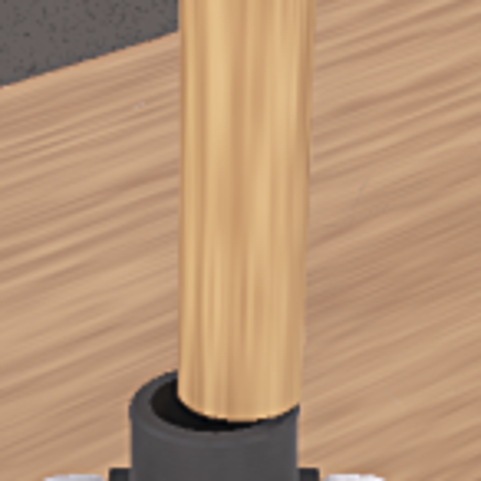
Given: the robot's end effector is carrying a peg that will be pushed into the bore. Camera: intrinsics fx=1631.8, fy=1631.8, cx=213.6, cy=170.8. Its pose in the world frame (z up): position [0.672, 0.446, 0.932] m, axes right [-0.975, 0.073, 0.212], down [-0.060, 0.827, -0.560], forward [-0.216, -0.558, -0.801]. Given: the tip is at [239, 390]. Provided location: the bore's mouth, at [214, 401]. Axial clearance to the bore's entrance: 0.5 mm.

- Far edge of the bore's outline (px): [214, 372]

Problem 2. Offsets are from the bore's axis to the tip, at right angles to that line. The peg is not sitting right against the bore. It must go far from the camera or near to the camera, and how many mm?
Near to the camera, by 1.0 mm.

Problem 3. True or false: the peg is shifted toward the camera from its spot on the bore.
False
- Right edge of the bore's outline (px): [278, 401]
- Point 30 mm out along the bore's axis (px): [214, 59]
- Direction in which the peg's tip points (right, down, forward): [-0.01, 0.94, 0.34]

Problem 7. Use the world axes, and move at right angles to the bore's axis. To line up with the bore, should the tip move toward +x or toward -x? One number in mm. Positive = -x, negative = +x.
-2.3

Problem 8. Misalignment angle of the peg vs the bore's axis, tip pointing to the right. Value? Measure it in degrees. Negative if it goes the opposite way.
-1

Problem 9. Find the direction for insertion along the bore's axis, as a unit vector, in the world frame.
[-0.13, 0.59, -0.80]

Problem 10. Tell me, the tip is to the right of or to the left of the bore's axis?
Right

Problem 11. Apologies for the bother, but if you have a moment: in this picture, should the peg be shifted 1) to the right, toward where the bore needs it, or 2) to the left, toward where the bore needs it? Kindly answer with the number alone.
2
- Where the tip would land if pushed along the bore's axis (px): [239, 395]

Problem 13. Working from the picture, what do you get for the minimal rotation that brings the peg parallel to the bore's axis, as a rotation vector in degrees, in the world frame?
[0, 1, 0]
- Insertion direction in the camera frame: [0.00, 0.94, 0.34]

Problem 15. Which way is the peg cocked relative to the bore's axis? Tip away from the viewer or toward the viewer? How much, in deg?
0 degrees
